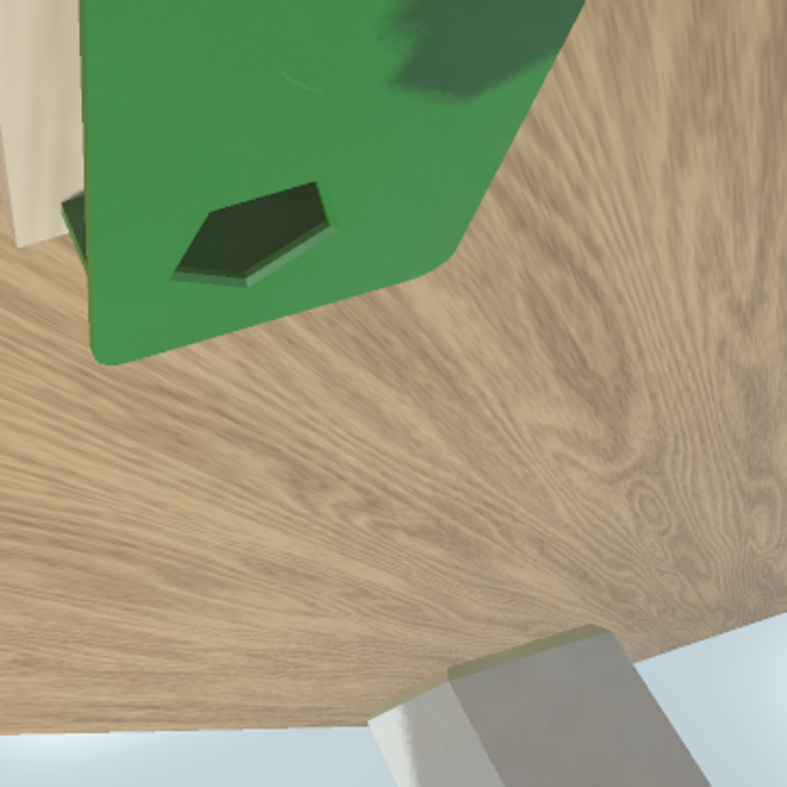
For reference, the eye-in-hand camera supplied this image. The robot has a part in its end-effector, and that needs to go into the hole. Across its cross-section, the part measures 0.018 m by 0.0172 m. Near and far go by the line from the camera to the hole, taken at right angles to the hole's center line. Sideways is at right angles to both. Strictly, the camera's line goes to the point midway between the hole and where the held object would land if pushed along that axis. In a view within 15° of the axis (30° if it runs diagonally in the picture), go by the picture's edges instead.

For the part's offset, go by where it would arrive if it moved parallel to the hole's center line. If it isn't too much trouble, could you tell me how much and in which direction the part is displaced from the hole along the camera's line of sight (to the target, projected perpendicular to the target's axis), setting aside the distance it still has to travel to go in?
13.9 mm toward the camera
